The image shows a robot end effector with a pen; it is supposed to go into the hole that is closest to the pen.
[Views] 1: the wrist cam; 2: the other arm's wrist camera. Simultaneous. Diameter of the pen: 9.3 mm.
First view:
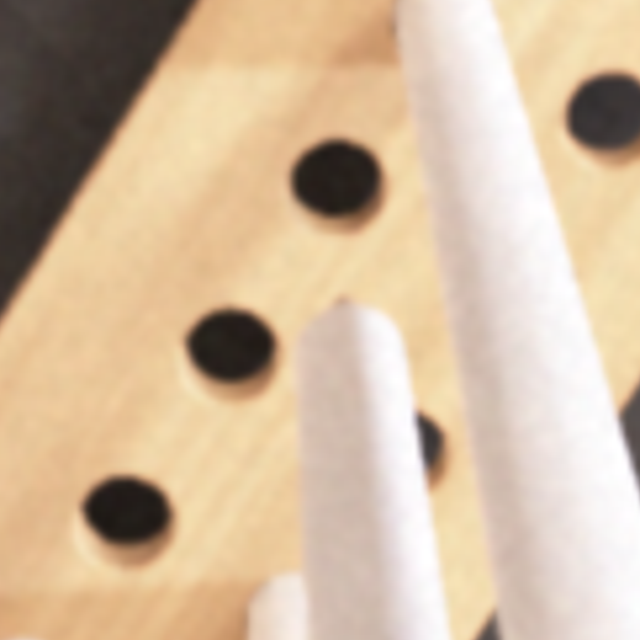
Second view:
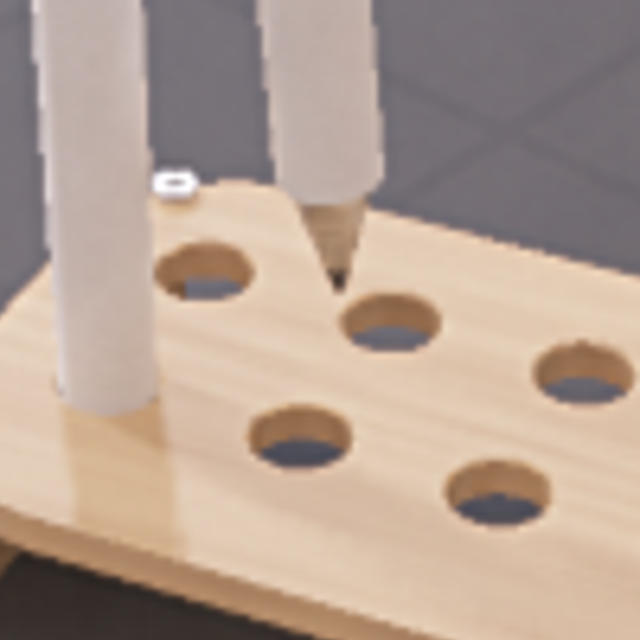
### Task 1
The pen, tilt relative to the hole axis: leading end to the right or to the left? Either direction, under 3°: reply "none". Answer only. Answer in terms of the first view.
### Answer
none

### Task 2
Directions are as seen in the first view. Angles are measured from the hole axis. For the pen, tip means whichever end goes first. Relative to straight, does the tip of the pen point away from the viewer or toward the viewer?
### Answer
away

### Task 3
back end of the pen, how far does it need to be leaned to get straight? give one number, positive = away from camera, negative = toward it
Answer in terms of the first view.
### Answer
+4°

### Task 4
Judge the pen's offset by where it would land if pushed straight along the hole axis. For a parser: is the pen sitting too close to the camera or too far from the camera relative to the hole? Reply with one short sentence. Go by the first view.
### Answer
It is too far from the camera.

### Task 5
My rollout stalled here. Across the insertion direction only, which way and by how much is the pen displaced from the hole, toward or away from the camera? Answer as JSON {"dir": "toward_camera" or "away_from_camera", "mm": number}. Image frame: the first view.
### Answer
{"dir": "away_from_camera", "mm": 3.6}

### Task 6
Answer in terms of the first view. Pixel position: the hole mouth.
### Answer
(335, 188)

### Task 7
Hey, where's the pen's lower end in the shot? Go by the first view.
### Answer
(342, 300)

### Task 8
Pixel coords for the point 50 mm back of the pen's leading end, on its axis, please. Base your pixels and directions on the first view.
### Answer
(372, 607)

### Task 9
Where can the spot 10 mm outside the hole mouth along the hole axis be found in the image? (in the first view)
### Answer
(339, 234)

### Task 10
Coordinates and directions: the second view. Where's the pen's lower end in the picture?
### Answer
(339, 290)

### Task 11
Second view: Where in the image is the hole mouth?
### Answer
(300, 435)

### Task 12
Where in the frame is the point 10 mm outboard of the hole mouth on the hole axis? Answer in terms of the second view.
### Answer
(299, 345)

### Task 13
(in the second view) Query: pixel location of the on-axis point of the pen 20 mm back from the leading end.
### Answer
(322, 94)

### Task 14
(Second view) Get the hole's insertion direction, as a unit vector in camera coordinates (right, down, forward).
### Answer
[0.01, 0.72, 0.69]

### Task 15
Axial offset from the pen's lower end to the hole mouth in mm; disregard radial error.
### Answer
15.5 mm

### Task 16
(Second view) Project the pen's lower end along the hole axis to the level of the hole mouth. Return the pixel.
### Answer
(340, 432)

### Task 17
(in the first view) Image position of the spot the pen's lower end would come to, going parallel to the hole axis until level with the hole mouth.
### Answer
(336, 224)

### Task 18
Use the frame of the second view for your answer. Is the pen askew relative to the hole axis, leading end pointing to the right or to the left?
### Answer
Right
